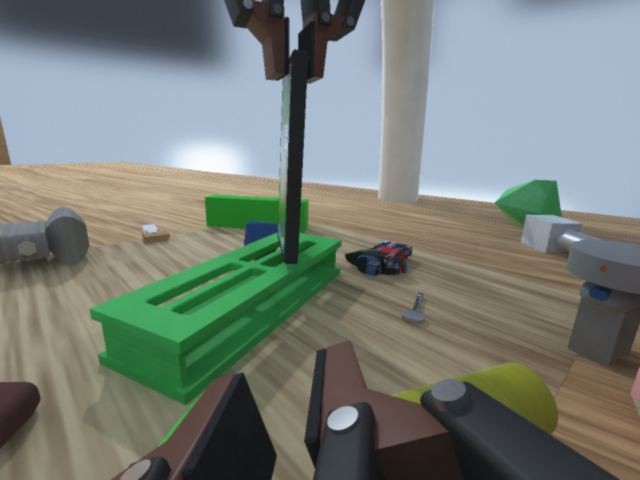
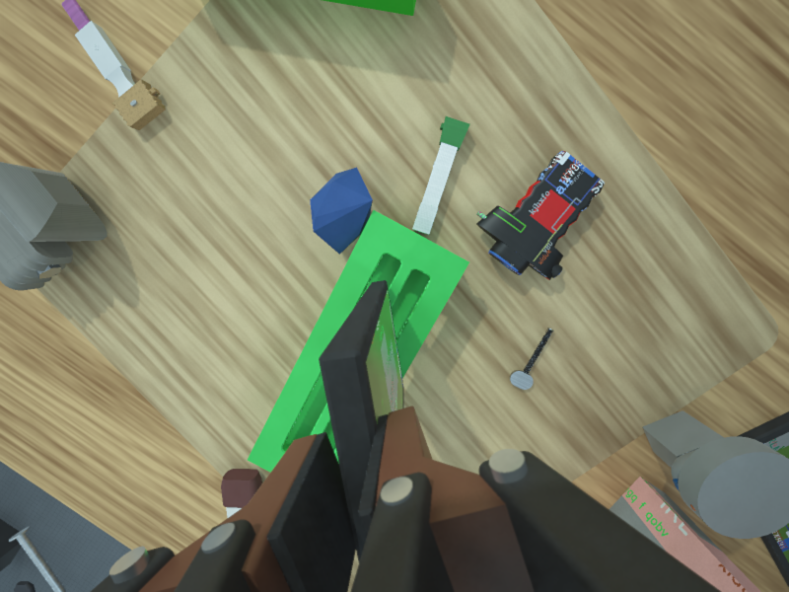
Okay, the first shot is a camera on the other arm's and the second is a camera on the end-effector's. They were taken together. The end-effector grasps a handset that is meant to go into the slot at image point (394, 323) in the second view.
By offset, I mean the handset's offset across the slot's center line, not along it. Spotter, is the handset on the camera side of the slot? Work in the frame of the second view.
No
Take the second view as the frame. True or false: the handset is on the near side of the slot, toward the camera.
False
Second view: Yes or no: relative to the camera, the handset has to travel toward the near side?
Yes
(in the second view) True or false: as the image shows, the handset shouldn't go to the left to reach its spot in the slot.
True
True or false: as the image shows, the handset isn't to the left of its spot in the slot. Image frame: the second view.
False
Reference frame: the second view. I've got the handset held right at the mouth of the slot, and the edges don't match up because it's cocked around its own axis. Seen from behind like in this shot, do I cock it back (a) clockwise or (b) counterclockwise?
a
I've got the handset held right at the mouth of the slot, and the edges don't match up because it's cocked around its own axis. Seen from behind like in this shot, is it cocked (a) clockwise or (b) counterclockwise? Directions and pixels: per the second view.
b
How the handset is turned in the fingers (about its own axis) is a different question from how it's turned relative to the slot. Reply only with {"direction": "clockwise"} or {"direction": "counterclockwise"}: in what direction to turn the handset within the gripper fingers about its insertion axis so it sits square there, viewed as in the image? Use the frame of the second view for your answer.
{"direction": "counterclockwise"}
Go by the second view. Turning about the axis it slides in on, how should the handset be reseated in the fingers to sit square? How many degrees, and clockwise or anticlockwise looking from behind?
10 degrees anticlockwise
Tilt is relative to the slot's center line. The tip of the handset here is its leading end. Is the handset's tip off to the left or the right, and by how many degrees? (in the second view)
The left, 2°
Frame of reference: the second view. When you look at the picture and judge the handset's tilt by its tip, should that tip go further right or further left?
The tip should go further right.
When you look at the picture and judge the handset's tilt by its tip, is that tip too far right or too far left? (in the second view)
The tip is too far left.
